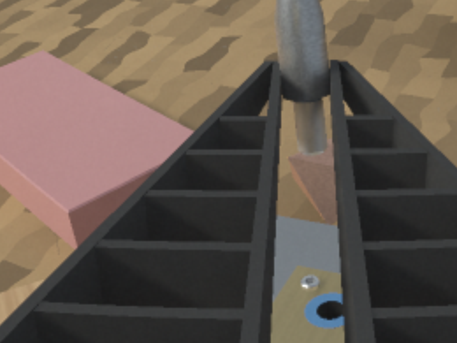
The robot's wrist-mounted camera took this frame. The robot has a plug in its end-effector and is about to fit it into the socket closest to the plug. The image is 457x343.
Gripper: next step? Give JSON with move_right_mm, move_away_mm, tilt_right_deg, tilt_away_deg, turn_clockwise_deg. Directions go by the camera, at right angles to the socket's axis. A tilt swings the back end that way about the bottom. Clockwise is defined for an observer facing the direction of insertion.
{"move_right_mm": 0.2, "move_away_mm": 0.1, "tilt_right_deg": 0, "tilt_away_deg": -14, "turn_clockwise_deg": 0}
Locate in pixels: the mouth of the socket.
x=330, y=310
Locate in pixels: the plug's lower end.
x=313, y=152
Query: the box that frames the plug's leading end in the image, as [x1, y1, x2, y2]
[303, 149, 323, 155]
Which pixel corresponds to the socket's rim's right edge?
x=345, y=308
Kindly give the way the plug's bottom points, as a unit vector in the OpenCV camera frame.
[0.10, 0.98, 0.14]
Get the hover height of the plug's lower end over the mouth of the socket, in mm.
39
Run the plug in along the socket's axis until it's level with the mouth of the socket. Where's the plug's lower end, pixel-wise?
x=329, y=310
